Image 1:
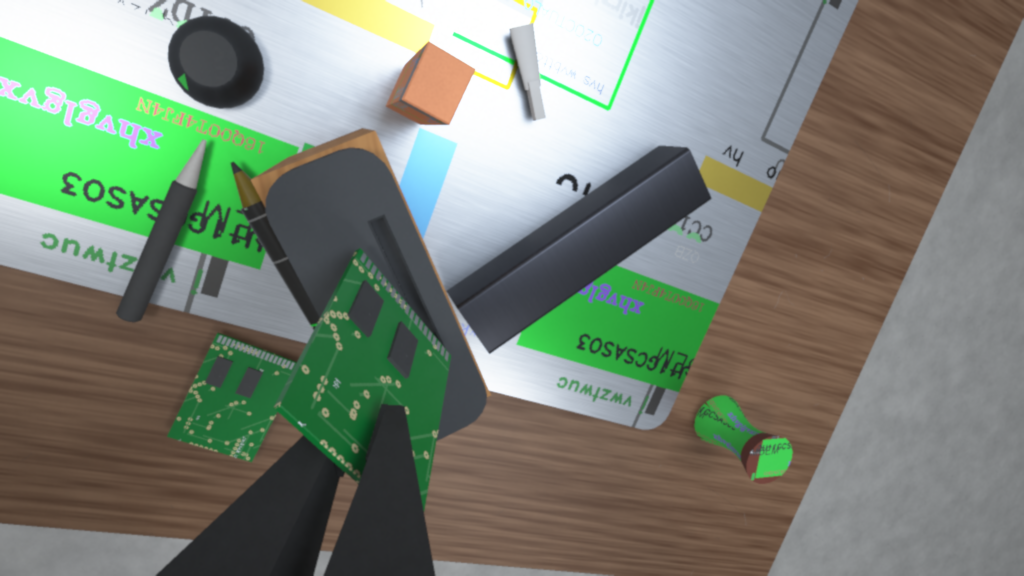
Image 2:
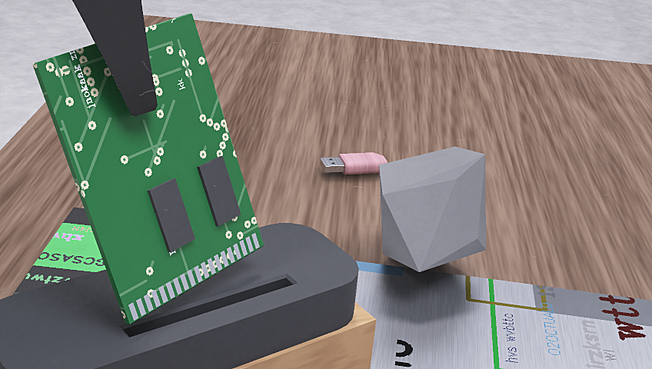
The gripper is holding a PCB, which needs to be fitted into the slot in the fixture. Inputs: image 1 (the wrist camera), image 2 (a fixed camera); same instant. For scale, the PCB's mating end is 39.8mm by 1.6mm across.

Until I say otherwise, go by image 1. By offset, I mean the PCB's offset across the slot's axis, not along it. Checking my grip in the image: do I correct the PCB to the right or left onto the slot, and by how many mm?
Right, 2.2 mm
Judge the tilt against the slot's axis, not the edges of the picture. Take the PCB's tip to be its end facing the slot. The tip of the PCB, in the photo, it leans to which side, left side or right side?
right
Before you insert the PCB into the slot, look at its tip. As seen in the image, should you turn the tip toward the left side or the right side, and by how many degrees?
The left side, 20 degrees
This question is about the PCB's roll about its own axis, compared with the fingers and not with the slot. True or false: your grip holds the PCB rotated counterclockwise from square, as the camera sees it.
True
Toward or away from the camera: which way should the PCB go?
Toward the camera
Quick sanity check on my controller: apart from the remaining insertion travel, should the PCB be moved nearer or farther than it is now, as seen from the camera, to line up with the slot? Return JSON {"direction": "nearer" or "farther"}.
{"direction": "nearer"}
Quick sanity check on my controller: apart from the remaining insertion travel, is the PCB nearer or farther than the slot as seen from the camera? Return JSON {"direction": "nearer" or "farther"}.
{"direction": "farther"}
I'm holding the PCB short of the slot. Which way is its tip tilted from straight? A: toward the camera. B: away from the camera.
A
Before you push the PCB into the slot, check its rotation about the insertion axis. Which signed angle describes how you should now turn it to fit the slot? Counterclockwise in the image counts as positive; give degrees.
-13°
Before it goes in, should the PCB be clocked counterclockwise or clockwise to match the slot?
clockwise
